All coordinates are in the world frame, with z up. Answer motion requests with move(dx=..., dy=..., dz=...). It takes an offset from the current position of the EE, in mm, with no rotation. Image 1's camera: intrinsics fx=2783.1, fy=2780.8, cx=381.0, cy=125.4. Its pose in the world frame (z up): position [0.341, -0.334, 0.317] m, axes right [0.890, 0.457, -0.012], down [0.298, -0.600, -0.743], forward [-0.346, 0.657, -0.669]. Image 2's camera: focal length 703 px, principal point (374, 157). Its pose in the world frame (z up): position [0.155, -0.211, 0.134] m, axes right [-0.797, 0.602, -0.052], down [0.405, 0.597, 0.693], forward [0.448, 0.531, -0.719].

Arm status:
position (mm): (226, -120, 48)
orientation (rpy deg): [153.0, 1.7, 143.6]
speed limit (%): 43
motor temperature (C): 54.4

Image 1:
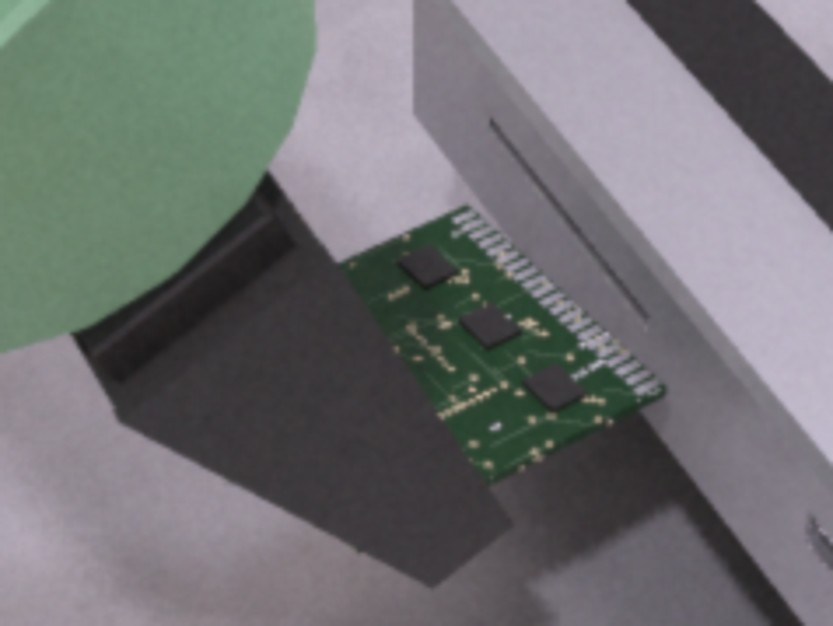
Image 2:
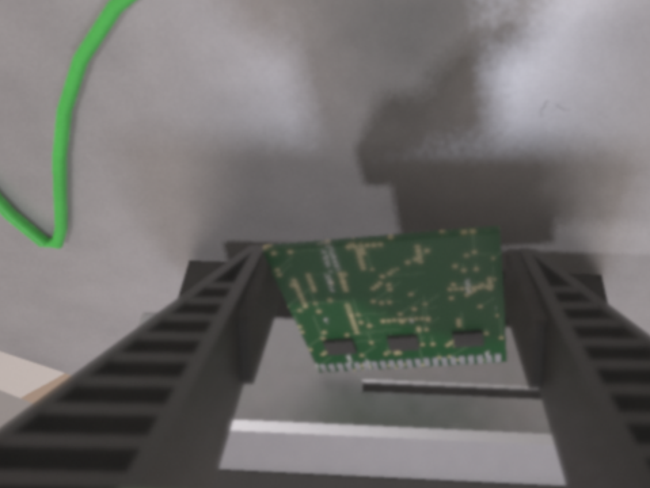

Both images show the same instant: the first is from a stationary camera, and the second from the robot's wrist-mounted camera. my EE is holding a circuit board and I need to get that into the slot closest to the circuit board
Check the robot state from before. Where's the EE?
(226, -120, 48)
